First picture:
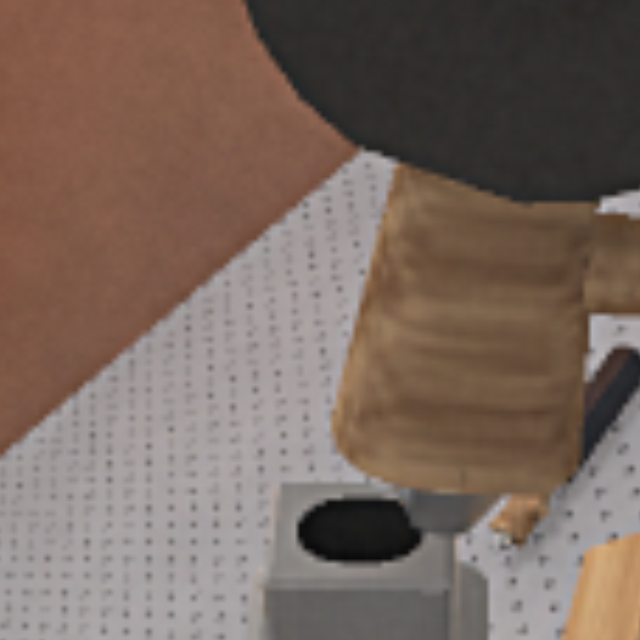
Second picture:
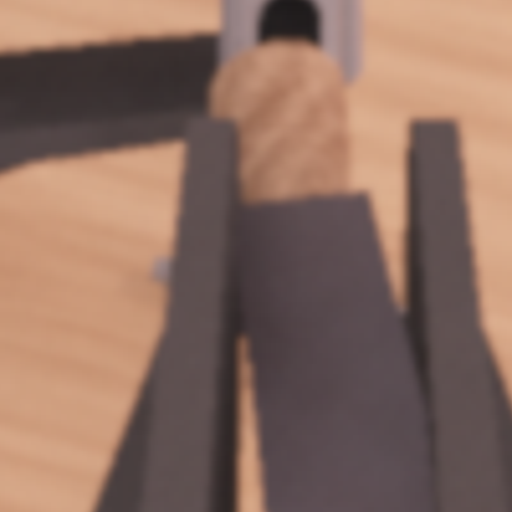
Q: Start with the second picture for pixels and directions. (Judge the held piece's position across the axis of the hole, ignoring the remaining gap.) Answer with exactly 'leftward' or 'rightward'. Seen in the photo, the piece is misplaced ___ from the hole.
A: leftward
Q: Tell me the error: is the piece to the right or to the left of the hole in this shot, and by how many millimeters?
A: To the left, 0.9 millimeters
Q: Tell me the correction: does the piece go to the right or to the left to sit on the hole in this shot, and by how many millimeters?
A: To the right, 0.9 millimeters
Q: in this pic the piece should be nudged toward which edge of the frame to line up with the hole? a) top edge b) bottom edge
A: a
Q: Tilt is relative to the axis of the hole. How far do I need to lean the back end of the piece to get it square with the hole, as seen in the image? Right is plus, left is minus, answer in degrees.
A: -5°
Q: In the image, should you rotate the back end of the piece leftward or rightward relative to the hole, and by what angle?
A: Leftward, 5°
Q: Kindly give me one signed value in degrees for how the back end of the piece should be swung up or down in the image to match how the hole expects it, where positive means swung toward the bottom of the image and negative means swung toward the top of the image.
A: -8°
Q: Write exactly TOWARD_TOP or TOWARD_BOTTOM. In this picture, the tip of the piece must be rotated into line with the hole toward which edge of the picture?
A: TOWARD_BOTTOM
